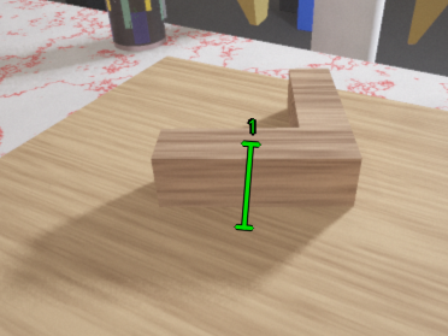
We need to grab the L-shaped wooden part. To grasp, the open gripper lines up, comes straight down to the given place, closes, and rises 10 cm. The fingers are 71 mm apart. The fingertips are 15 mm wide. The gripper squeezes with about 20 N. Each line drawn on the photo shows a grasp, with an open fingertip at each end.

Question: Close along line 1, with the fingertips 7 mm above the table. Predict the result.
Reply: It's held firmly, and lifts cleanly.
